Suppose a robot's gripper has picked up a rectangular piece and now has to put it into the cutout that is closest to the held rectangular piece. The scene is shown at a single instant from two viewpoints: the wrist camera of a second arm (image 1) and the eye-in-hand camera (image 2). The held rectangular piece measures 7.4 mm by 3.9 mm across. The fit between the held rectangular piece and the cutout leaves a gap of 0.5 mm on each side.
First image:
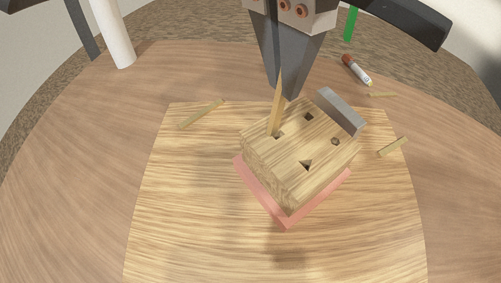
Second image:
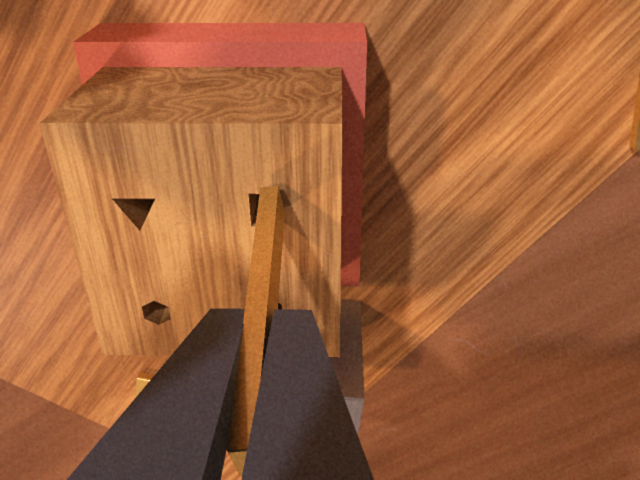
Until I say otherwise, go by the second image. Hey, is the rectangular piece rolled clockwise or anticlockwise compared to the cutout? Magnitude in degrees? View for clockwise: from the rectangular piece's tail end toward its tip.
8° anticlockwise
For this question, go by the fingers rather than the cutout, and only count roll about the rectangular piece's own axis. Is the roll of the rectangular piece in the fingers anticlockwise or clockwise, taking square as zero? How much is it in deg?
9° anticlockwise
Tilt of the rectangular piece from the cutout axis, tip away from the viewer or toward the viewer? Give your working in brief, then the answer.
Tip at [272, 199]
50 mm back along its center line: [253, 393]
If it were straight, that would be at [242, 358]
The difference has a component of 35.7 px away from the viewer
At about 4.67 px/mm, that's 35.7 / 4.67 = 7.6 mm
Its tail end leans asin(7.6 / 50) = 9° that way, so its tip points toward the viewer
So: Toward
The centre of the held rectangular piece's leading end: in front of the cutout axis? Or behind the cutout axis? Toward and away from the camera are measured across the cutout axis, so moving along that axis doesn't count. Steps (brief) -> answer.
The second image: tip at [272, 199], cutout at [260, 210]
The first image: tip at [271, 133], cutout at [278, 134]
Let g be the gap along the axis, d the offset away from the second image's camera, and s the offset to the right in the second image
s ≈ 2.1 mm
In the second image it looks -3.0 mm out along the axis: 0.5 g + 0.86 d - 0.01 s = -3.0
In the first image it looks -4.7 mm across the axis (right is positive): 0.84 d - 0.55 s = -4.7
Solving: g = 1.3 mm, d = -4.2 mm
So: In front
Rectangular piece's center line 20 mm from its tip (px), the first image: [277, 110]
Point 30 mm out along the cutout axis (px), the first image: [282, 103]
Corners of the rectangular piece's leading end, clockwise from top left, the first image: [265, 133], [273, 129], [277, 132], [270, 137]
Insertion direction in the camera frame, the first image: [0.03, 0.57, 0.82]
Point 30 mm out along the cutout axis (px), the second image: [242, 291]
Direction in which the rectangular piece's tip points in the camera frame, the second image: [0.00, -0.67, 0.74]
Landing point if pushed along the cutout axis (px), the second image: [273, 196]
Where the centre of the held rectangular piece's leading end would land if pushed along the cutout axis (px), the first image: [271, 134]
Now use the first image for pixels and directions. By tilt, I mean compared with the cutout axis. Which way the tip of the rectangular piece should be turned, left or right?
It should be turned to the right.
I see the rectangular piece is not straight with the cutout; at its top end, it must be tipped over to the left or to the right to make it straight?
It must be tipped to the left.
